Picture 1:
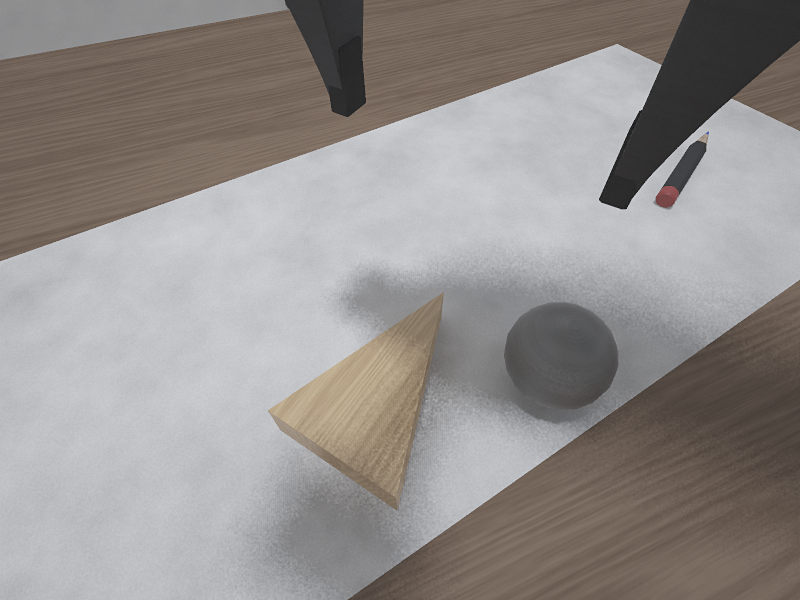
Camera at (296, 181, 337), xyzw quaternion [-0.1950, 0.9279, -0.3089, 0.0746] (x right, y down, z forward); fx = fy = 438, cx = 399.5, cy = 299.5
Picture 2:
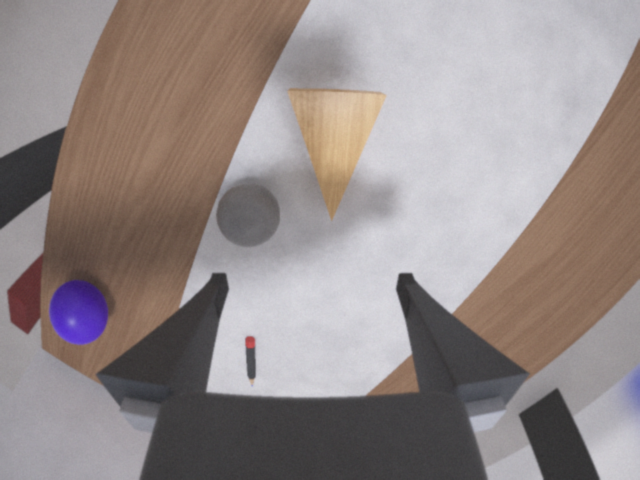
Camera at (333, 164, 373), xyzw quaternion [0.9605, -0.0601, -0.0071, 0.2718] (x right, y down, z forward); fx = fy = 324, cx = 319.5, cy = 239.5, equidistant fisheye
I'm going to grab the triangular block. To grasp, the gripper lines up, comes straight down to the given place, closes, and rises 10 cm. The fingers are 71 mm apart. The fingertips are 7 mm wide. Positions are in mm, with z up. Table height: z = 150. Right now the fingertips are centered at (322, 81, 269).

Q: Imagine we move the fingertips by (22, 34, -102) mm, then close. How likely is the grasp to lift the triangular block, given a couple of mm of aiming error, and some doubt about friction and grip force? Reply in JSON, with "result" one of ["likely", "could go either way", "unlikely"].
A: {"result": "likely"}

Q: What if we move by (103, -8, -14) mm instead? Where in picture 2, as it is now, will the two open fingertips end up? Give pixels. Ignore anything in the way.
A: (456, 251) and (563, 249)

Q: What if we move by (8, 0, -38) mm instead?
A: (259, 233) and (397, 233)
